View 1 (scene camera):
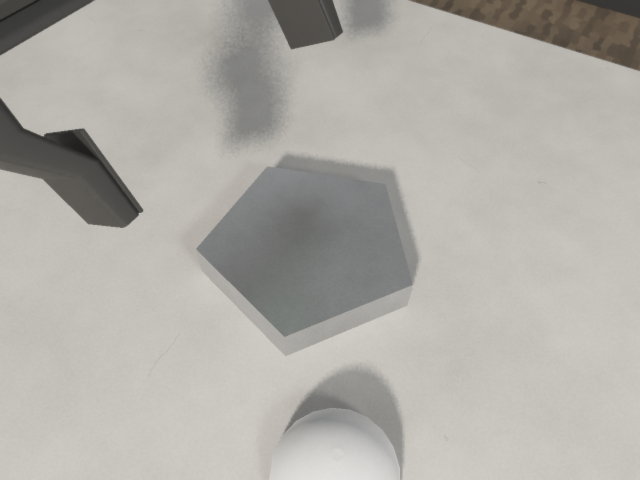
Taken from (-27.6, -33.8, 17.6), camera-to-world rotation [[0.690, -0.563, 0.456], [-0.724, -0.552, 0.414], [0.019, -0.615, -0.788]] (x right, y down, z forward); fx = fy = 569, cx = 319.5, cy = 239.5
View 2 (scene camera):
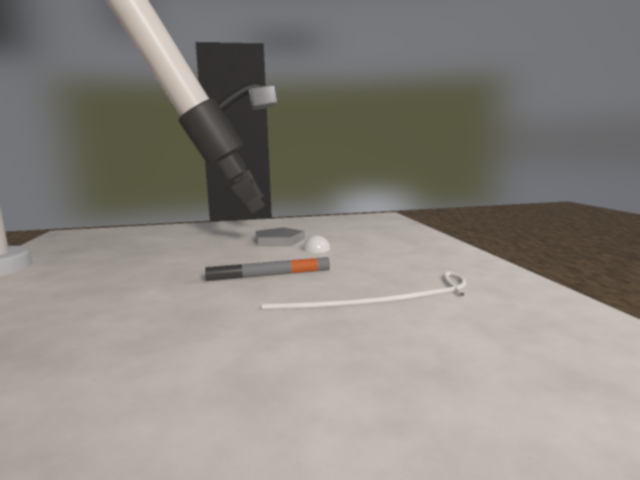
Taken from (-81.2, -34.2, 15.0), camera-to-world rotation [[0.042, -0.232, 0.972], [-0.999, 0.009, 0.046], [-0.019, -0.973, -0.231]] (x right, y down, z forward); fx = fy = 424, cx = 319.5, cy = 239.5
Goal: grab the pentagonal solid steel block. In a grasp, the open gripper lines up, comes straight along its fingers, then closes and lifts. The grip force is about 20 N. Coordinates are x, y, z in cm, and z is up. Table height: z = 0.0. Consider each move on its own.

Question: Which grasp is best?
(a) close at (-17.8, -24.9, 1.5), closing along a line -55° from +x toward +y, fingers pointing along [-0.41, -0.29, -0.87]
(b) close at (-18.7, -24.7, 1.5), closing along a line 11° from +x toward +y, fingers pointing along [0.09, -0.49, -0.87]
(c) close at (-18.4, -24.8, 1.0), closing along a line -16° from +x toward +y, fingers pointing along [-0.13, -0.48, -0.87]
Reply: (c)
